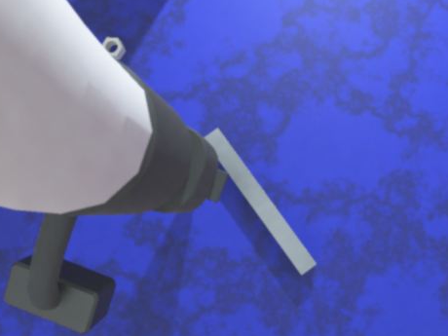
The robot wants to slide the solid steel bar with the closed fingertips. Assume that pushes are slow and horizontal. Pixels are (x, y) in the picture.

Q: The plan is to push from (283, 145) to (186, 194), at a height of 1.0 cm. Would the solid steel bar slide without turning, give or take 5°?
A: No.
